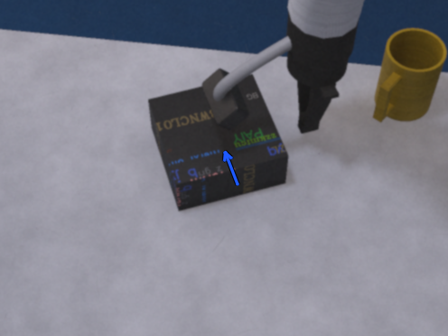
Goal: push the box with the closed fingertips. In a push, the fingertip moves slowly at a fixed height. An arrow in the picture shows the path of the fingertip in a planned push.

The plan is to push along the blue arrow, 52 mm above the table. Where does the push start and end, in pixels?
From [237, 184] to [225, 152]

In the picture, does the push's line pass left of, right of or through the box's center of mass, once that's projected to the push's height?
Through it

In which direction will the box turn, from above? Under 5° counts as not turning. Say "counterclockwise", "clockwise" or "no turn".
no turn
